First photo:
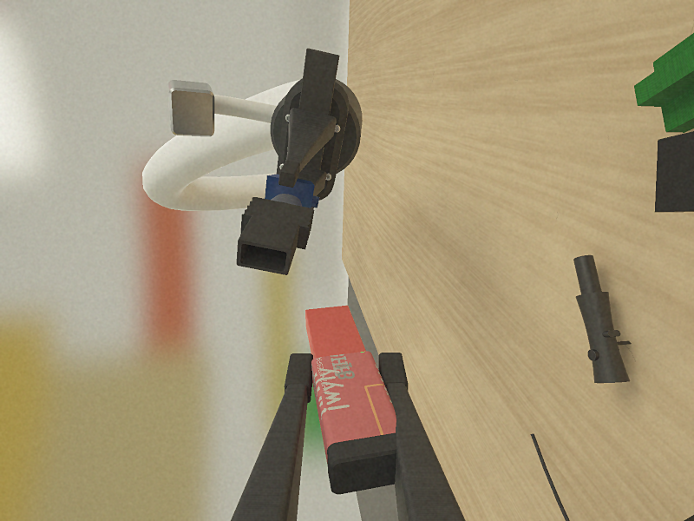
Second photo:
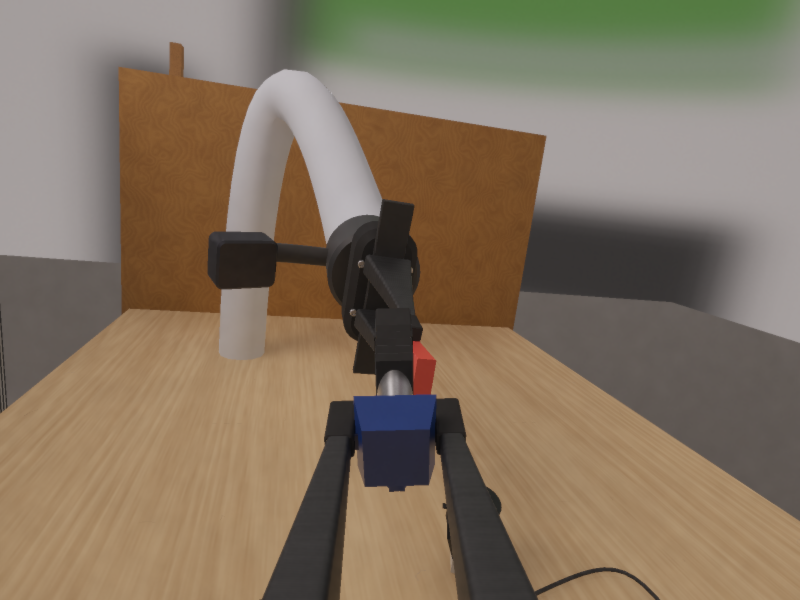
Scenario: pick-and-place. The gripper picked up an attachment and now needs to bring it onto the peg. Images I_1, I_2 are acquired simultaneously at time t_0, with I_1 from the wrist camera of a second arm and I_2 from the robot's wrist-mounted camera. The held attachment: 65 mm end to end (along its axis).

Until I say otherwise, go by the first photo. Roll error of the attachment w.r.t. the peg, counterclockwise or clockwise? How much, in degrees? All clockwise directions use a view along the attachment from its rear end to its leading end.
counterclockwise, 11°

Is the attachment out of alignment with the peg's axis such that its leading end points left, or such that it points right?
left

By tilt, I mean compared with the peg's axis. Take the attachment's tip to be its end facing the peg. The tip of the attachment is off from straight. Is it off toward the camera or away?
away

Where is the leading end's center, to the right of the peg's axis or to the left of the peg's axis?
left

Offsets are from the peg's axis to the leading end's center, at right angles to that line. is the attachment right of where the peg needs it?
no

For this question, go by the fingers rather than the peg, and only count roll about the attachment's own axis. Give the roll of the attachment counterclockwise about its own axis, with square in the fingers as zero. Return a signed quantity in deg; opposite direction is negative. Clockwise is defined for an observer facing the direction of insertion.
0

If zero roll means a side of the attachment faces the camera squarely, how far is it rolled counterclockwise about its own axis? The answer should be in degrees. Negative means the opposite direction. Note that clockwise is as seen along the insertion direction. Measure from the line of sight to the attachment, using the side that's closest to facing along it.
-14

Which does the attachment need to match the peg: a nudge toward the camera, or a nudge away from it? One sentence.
It needs a nudge away from the camera.

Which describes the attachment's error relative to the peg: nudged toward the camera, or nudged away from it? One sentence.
It's nudged toward the camera.
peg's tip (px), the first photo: (327, 316)
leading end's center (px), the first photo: (263, 257)
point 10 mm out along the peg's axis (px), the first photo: (323, 304)
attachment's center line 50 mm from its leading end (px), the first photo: (286, 204)
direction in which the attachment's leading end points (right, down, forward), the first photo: [-0.06, 0.53, -0.84]
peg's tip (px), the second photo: (423, 378)
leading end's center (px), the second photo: (393, 333)
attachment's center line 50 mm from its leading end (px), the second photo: (395, 419)
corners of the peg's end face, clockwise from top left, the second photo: (417, 358), (436, 360), (430, 397), (411, 396)
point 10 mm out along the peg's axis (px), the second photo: (430, 386)
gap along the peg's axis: 16.2 mm
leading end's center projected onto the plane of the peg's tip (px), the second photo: (385, 322)
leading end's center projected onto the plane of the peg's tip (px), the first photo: (263, 275)
